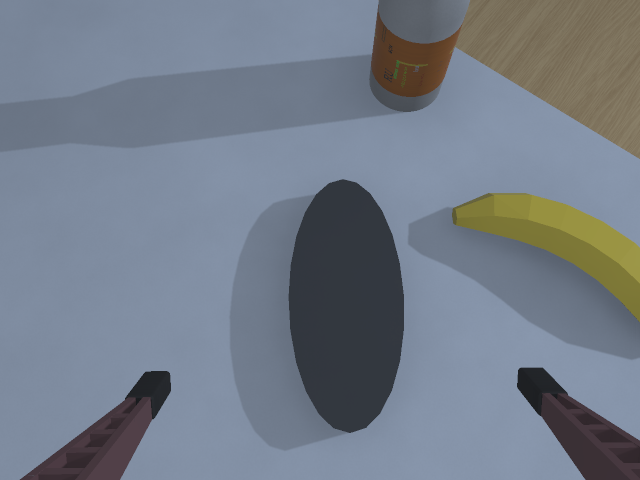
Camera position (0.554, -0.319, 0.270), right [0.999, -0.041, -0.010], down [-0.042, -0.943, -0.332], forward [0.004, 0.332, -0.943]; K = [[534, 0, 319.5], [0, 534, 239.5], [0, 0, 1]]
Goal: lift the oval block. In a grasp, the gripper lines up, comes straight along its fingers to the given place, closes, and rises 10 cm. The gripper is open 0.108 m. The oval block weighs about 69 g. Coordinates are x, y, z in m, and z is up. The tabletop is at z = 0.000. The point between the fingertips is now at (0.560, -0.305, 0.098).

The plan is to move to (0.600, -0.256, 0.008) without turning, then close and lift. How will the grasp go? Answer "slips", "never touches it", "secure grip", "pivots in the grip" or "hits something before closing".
hits something before closing
